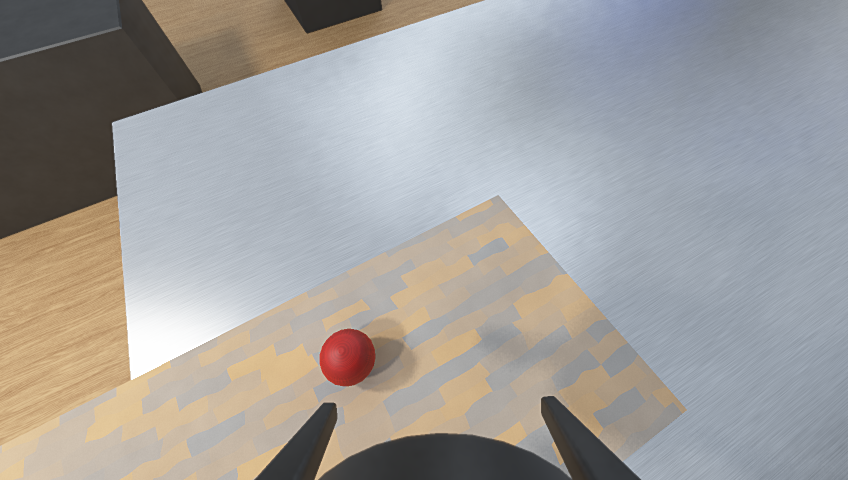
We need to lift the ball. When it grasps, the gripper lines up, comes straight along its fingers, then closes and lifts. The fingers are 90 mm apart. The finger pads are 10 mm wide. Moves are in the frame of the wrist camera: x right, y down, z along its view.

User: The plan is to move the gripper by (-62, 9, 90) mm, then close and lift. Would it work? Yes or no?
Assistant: Yes

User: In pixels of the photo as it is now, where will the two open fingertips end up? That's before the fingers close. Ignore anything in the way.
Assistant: (283, 358) and (409, 354)

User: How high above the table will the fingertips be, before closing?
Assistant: 23 mm

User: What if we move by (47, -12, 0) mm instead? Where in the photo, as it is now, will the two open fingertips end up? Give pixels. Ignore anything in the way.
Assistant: (441, 384) and (647, 378)

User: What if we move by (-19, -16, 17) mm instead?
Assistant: (306, 361) and (489, 355)

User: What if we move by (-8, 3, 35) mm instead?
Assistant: (338, 383) and (503, 378)

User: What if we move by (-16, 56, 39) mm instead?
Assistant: (326, 474) and (487, 470)
